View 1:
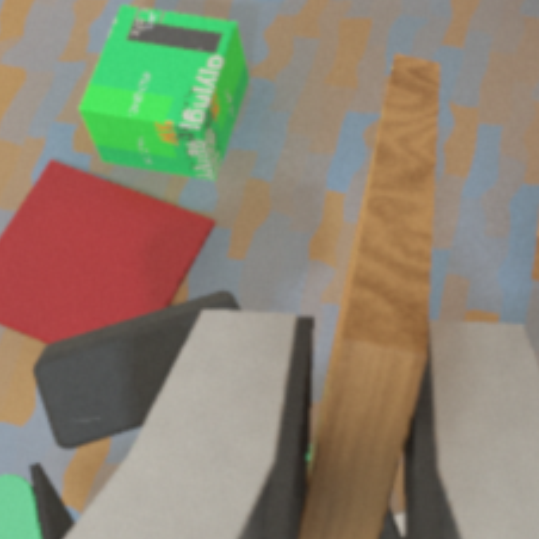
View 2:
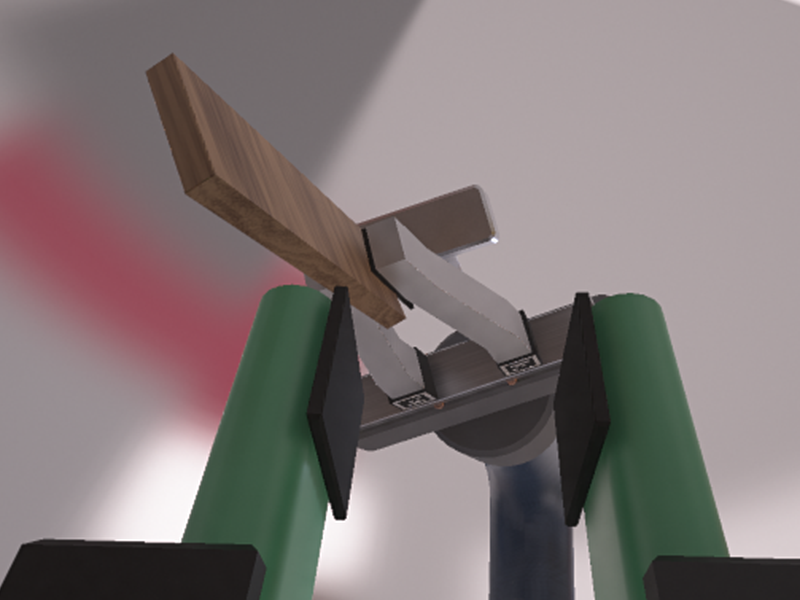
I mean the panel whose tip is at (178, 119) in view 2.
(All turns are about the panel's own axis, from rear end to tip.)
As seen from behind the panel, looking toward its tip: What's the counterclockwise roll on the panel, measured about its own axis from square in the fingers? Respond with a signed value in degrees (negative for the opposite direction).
-9
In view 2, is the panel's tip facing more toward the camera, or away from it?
Toward
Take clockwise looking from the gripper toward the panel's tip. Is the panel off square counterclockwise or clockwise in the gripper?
Clockwise
